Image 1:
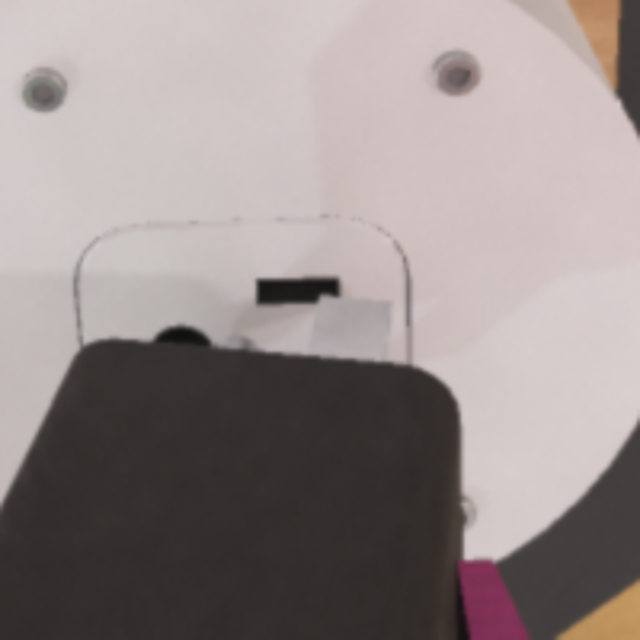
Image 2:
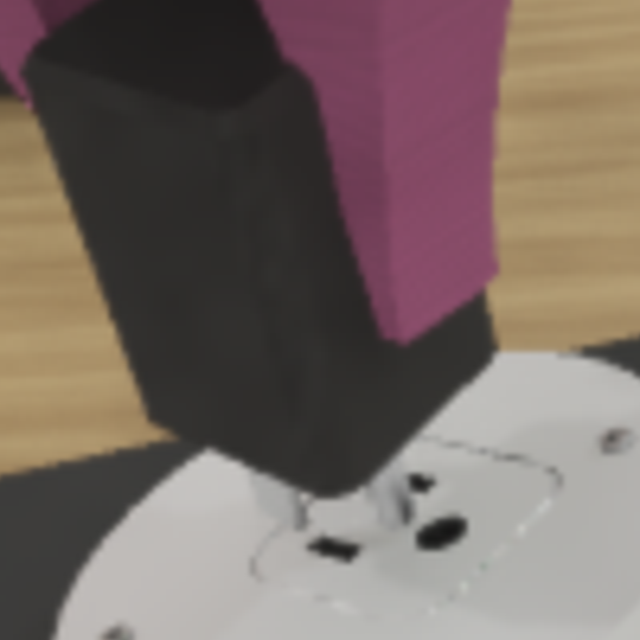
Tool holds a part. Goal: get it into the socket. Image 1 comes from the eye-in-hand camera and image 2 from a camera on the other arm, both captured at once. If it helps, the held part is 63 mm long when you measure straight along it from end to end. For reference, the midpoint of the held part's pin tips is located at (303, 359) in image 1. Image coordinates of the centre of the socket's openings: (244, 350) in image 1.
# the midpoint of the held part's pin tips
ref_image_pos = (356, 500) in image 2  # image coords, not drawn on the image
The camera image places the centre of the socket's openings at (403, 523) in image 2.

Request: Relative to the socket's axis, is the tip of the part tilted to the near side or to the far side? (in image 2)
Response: Far side
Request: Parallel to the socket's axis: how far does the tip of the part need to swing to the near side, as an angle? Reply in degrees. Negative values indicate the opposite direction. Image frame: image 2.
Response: 11
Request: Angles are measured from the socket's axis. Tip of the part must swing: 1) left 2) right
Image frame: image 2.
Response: 2
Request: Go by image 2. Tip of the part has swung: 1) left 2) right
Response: 1
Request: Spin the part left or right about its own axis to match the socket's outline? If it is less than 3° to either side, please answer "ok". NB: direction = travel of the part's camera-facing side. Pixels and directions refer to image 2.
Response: ok
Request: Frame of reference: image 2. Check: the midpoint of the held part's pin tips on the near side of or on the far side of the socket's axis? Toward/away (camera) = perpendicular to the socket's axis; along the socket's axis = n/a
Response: Far side
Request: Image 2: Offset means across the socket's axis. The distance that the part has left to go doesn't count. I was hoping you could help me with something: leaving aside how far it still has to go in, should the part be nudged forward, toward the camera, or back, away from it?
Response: forward
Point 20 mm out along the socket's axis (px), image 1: (247, 516)
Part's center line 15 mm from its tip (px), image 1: (272, 476)
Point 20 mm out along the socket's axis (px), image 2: (341, 375)
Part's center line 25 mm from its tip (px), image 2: (306, 328)
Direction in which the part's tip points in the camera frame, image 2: [0.19, 0.74, 0.65]
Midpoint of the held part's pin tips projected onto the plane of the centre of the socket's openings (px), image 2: (365, 520)
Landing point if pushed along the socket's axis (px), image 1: (301, 339)
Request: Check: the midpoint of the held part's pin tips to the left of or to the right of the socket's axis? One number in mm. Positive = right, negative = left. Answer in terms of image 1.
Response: 5
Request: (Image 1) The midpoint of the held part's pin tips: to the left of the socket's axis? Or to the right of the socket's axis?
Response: Right
